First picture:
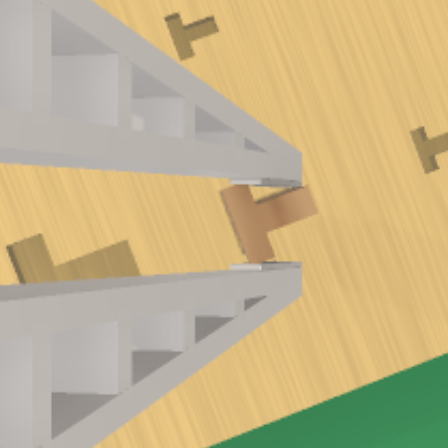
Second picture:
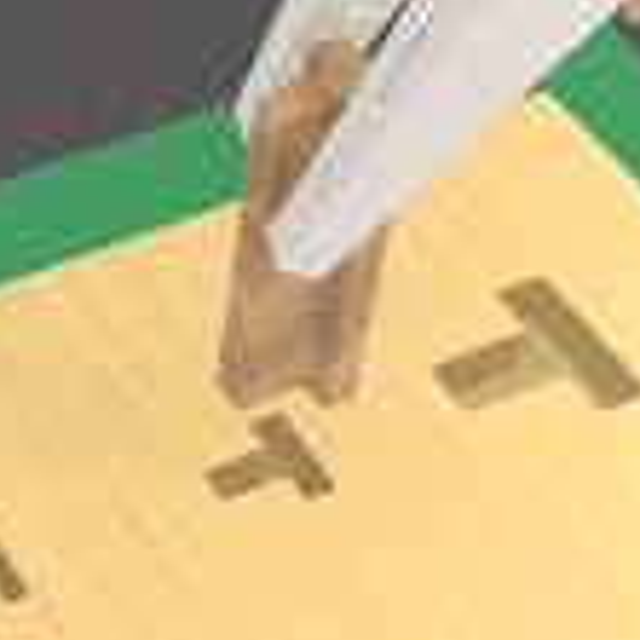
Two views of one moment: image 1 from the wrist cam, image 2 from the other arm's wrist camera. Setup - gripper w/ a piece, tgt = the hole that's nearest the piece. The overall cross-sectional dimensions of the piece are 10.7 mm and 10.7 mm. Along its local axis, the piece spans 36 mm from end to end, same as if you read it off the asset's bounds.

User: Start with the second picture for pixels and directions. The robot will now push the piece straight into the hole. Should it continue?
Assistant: Yes. It's lined up and straight, so guide it straight in.
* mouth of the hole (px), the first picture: (262, 211)
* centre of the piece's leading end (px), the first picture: (265, 211)
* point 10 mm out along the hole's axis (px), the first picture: (264, 211)
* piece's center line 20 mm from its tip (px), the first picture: (270, 212)
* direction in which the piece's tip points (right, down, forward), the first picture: [-0.12, -0.02, 0.99]
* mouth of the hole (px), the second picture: (260, 465)
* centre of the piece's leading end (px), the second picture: (275, 378)
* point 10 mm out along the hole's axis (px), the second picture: (271, 400)
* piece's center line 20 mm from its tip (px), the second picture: (300, 229)
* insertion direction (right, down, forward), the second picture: [-0.01, 0.66, 0.75]
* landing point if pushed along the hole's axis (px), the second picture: (260, 466)
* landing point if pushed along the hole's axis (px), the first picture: (262, 210)
